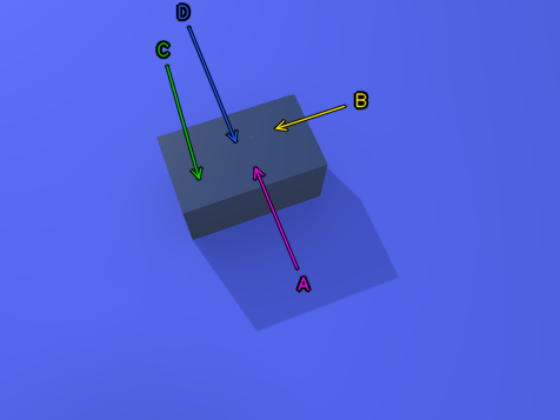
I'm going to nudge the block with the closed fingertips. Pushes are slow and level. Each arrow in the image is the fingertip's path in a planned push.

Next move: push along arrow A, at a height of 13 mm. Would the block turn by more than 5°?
Yes
